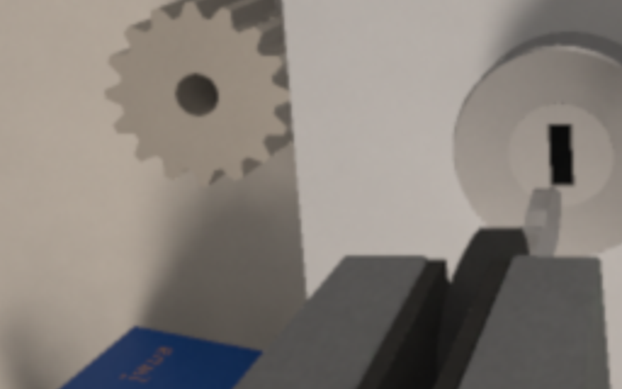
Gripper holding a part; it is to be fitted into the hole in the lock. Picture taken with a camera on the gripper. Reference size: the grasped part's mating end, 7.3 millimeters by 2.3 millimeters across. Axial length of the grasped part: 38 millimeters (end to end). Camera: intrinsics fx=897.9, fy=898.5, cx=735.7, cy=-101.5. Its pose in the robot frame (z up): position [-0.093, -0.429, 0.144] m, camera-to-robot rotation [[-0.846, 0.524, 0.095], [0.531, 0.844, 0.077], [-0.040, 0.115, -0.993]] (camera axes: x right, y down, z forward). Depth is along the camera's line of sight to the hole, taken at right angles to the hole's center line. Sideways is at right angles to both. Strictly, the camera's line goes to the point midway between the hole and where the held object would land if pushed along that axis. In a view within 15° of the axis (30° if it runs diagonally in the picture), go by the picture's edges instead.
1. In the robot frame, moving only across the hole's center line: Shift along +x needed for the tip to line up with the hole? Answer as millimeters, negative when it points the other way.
-1.2

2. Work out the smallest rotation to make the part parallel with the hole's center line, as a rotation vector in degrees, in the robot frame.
[2, 3, 0]

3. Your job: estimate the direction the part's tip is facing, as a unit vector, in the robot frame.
[0.05, -0.03, -1.00]

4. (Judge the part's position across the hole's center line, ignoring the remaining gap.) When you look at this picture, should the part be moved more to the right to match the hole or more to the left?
left

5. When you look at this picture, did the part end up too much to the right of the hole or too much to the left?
right

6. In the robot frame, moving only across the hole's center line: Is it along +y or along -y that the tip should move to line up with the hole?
-y

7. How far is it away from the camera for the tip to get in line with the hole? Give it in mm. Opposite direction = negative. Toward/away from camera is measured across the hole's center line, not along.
-2.3
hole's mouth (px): [561, 154]
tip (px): [551, 201]
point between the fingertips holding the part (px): [481, 351]
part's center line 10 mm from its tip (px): [534, 243]
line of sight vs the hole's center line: 26 deg
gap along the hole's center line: 6.9 mm
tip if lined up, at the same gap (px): [547, 178]
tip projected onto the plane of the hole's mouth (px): [564, 176]
